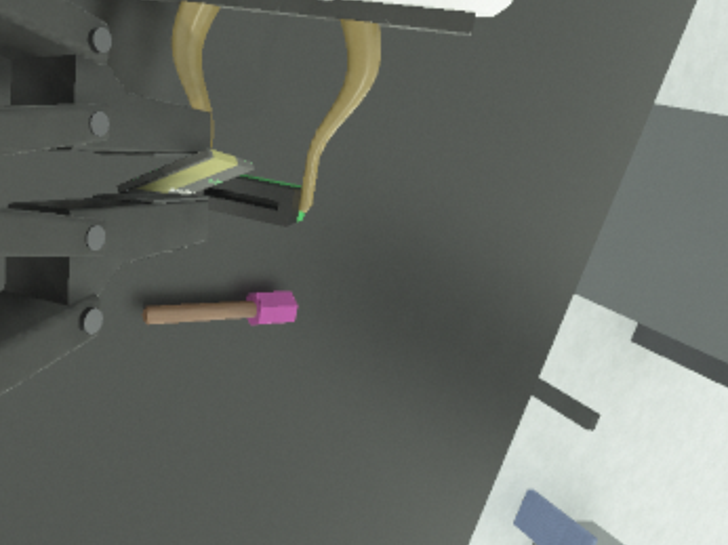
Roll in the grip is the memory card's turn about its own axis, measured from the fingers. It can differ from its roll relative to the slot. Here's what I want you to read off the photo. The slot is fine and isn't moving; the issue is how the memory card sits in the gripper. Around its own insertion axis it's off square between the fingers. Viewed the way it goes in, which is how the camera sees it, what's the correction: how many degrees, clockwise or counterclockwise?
23 degrees clockwise

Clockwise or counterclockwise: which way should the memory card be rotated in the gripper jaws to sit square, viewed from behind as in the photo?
Clockwise

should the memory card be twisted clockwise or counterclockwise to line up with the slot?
clockwise

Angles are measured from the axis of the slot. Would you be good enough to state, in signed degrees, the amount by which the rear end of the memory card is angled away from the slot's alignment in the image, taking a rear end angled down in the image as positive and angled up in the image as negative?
-6°

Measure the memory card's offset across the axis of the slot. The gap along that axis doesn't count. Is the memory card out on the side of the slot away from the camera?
No

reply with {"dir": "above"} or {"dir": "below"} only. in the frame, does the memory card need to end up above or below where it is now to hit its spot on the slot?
{"dir": "below"}

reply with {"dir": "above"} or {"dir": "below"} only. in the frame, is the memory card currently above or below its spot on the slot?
{"dir": "above"}

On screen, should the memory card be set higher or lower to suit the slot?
lower
